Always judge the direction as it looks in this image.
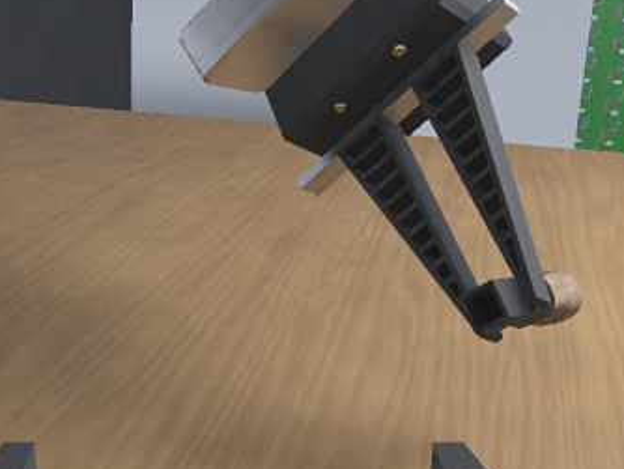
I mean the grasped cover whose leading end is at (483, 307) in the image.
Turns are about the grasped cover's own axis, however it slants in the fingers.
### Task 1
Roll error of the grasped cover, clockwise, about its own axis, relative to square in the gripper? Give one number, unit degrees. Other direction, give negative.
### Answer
10

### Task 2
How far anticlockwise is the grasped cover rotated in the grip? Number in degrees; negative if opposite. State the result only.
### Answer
-10
